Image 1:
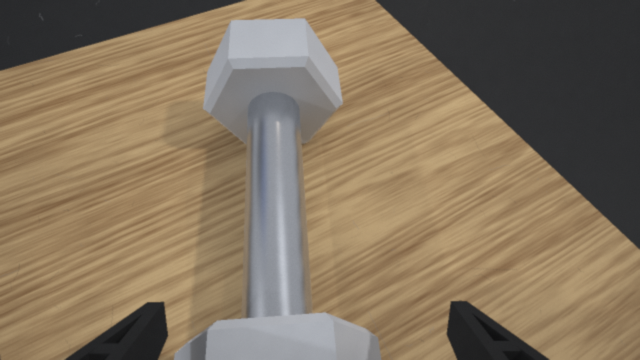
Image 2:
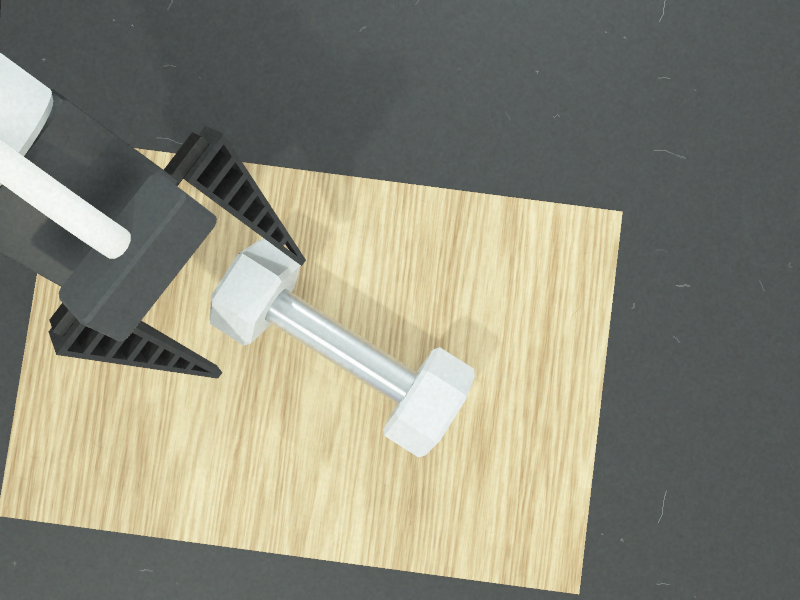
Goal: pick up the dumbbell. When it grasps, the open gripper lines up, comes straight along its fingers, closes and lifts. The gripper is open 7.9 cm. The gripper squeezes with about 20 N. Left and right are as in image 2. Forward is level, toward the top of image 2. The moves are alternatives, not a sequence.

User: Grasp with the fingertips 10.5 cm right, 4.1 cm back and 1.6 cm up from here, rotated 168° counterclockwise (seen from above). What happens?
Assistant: The fingers miss it, and close on air.

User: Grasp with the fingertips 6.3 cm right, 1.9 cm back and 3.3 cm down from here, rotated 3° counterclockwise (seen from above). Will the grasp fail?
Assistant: No

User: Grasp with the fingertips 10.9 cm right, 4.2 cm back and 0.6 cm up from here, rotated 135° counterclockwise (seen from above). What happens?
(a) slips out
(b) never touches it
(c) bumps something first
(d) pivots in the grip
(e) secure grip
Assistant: a

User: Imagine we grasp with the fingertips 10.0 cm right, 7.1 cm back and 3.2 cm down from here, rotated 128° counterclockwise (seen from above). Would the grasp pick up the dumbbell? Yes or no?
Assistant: No

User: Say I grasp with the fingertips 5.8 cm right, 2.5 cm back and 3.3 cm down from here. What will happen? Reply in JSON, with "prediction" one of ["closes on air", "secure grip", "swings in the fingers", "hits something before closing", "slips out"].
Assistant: {"prediction": "secure grip"}

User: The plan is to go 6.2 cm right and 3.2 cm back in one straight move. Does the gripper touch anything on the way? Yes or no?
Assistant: No

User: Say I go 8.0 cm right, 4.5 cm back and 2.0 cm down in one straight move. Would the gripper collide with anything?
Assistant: No.

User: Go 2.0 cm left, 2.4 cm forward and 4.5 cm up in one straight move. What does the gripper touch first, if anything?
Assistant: Nothing
